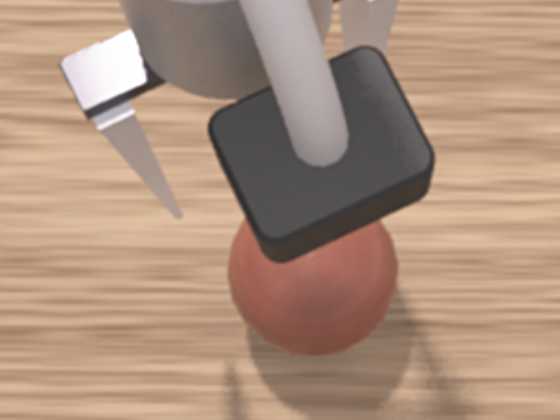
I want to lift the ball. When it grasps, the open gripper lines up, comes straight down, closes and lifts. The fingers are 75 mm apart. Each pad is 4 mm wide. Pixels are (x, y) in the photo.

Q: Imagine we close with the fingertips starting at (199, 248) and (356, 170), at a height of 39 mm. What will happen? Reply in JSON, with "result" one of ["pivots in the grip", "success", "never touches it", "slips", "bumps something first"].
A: {"result": "slips"}
